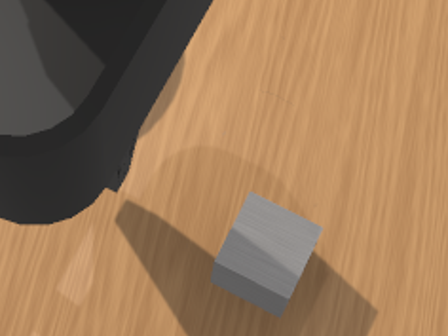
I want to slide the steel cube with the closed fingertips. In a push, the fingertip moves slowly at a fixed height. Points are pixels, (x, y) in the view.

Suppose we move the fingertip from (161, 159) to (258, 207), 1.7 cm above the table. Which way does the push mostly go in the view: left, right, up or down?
right

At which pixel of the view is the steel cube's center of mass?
(265, 255)

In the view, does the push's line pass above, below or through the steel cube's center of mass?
Above it

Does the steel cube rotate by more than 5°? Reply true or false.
true
